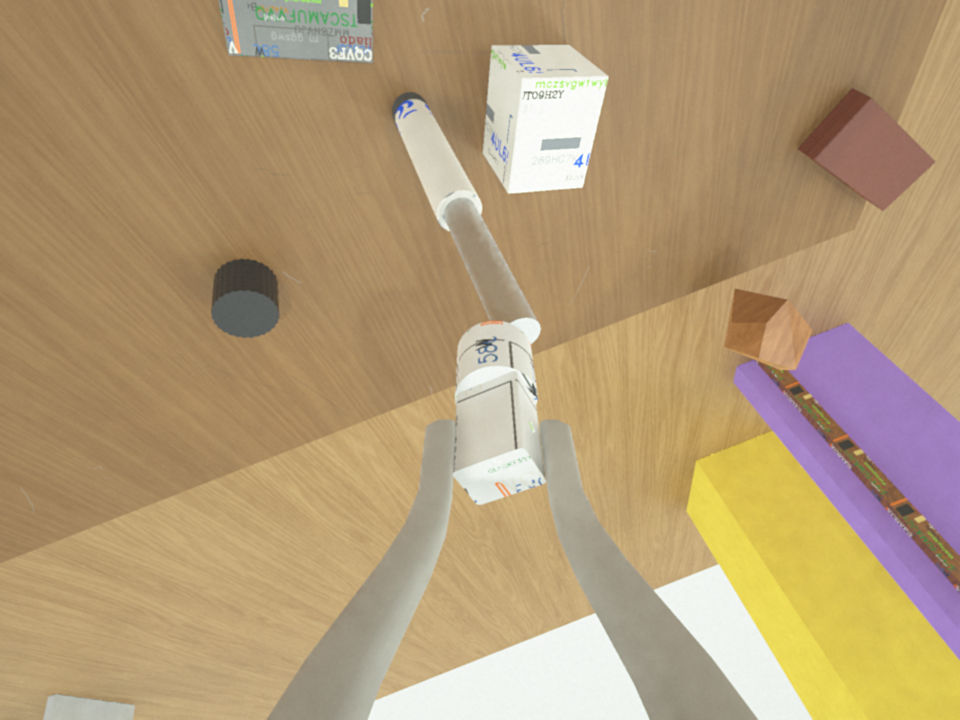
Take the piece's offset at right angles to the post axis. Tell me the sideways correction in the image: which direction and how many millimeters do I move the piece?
Right, 7.9 mm

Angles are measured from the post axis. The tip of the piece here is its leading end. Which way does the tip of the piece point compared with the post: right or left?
Right

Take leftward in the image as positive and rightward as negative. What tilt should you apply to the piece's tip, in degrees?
11.6°

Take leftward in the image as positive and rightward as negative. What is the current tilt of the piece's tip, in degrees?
-11.6°

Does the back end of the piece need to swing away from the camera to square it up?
Yes

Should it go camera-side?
No.

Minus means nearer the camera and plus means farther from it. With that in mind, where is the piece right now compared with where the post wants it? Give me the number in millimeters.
-4.4 mm

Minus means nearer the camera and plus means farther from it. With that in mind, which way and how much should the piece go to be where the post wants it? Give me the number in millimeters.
+4.4 mm
